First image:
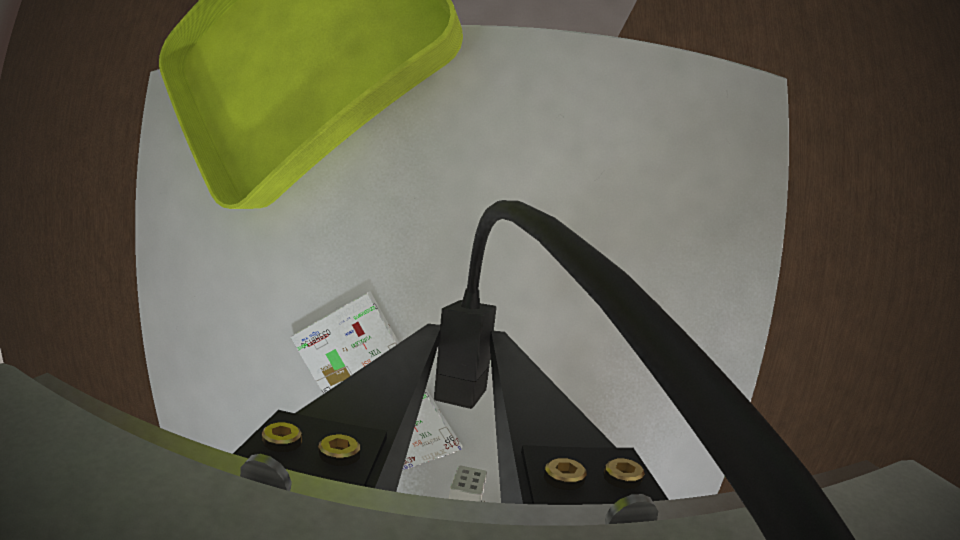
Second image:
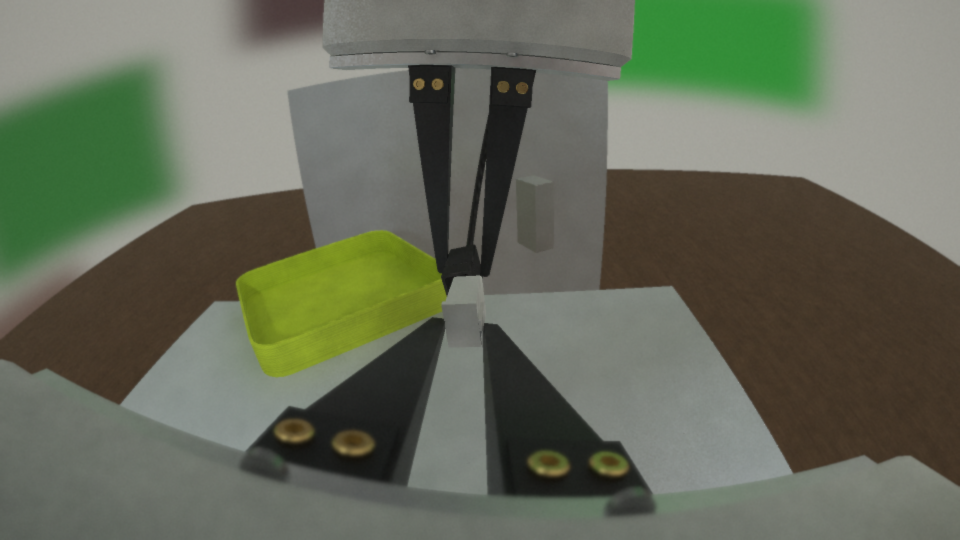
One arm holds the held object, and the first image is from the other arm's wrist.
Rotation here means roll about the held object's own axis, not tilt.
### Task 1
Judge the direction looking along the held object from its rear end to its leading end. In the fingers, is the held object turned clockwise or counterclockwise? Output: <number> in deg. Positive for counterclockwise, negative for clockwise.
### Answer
12
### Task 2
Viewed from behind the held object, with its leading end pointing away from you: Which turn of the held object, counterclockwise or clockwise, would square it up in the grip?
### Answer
Clockwise
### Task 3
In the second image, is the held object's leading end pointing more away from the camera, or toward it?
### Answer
Away
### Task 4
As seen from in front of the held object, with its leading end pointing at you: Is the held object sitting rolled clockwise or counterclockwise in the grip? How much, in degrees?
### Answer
Clockwise, 12 degrees
